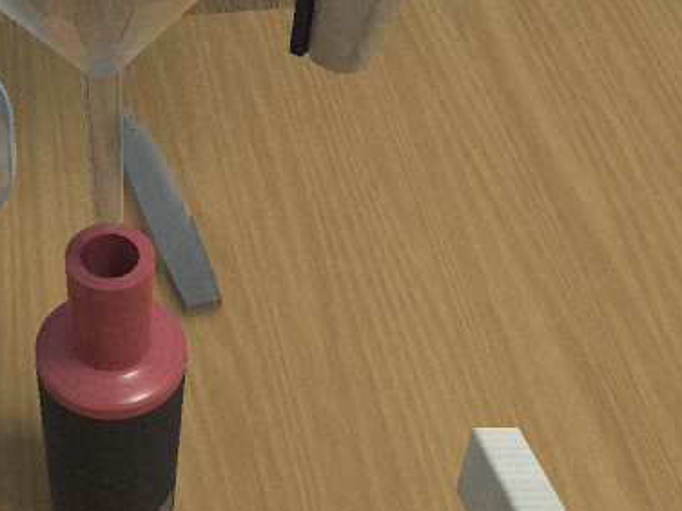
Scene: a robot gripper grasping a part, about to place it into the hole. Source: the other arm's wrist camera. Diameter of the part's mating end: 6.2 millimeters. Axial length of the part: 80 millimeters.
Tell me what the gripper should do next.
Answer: It's lined up and straight, so push it straight in.

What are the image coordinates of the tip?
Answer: (108, 219)

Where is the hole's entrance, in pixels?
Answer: (109, 255)

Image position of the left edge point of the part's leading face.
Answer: (93, 219)

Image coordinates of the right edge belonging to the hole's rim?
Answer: (139, 255)

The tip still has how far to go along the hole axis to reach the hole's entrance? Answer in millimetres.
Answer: 9.8 mm

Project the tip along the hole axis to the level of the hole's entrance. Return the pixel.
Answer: (109, 259)

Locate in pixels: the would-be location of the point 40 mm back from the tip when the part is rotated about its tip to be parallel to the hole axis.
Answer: (105, 9)
